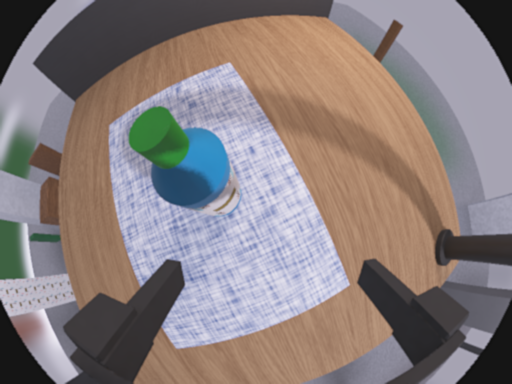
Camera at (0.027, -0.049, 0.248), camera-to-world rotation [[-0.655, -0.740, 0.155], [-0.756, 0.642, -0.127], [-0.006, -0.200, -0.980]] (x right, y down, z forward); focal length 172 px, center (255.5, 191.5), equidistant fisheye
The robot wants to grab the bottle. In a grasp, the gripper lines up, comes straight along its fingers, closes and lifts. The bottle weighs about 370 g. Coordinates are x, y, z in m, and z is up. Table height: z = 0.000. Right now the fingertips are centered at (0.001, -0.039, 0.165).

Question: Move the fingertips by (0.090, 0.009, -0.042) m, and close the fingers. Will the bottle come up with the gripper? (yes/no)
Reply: yes

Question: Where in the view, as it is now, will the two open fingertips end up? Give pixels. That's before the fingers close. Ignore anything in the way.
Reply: (141, 180) and (244, 180)

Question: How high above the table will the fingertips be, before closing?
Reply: 0.123 m

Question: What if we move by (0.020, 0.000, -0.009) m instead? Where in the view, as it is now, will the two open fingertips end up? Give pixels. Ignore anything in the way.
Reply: (169, 241) and (333, 246)

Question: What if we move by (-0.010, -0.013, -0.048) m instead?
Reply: (229, 258) and (344, 255)
